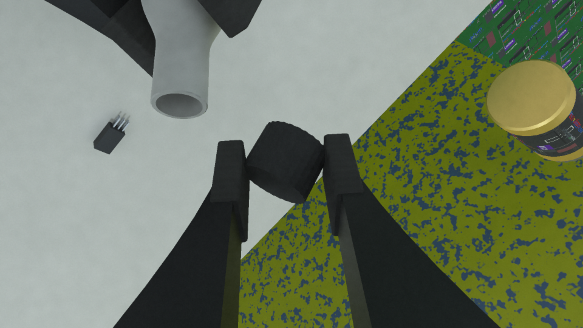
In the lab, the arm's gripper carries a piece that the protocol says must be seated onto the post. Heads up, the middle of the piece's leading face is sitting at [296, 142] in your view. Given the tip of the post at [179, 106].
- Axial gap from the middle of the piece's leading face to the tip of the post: 5 mm
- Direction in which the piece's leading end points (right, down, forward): [0.46, -0.83, 0.33]
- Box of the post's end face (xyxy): [150, 90, 207, 119]
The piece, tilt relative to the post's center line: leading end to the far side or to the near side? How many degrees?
Near side, 5°
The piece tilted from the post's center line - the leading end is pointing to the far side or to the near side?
Near side
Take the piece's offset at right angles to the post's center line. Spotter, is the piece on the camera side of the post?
No
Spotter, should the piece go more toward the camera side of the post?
Yes
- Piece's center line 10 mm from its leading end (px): [280, 171]
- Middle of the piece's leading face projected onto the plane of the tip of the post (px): [295, 126]
